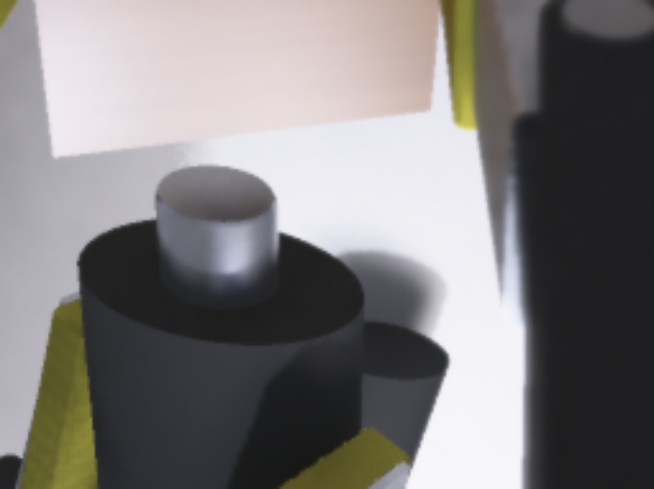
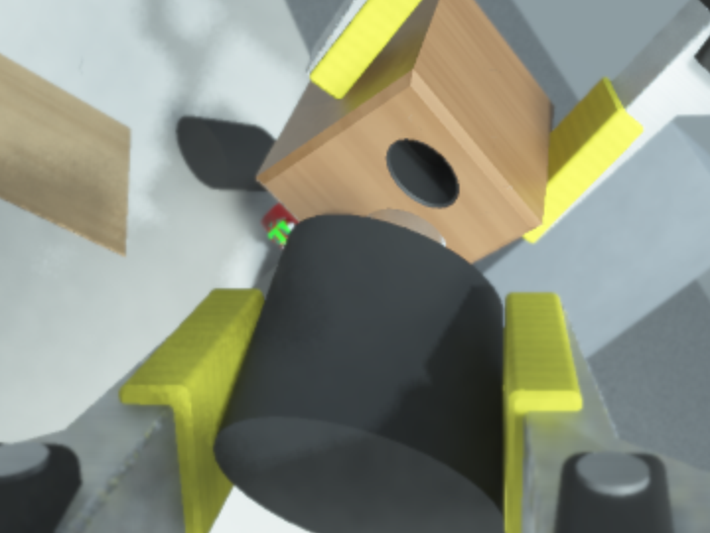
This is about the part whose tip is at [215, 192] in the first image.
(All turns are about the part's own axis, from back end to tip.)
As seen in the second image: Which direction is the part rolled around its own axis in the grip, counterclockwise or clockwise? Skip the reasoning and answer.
Clockwise
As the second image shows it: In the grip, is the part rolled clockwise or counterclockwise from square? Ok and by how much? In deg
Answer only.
Clockwise, 28.3°
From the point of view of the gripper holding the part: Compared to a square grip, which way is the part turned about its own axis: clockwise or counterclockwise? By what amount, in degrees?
Clockwise, 28.3°
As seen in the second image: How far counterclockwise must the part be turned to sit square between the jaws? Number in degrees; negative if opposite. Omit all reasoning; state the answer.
28.3
